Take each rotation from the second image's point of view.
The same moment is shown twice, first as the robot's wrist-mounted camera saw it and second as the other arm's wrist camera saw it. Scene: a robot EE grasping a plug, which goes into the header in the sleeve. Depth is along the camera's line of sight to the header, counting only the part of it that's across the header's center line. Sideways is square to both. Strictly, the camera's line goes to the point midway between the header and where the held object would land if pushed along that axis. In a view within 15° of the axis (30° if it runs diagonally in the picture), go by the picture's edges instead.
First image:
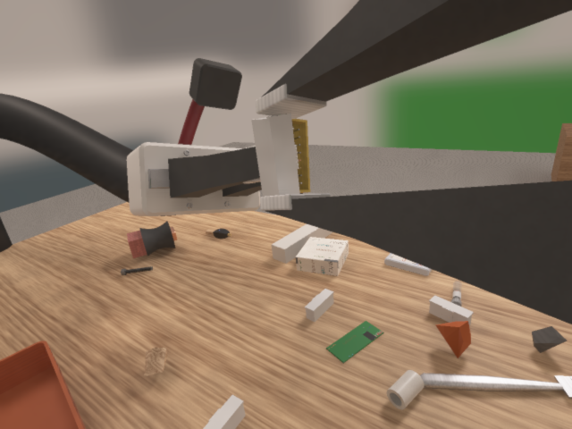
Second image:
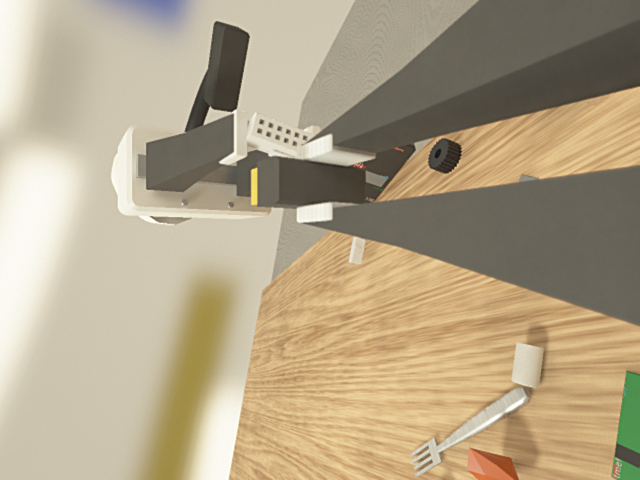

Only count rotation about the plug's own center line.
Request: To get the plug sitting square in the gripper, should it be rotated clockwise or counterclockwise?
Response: Counterclockwise
